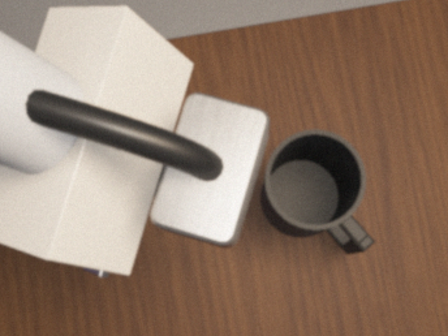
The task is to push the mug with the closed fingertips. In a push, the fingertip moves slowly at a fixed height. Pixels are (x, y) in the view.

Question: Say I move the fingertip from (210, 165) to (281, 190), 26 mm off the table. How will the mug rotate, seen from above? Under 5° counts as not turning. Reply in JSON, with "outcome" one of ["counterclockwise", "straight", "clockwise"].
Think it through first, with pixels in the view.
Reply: In the view, it goes mostly right.
The center of mass is at (311, 196).
The push's line passes through the center of mass.
Pushing right, through the center of mass, slides it with almost no turn.
Answer: {"outcome": "straight"}
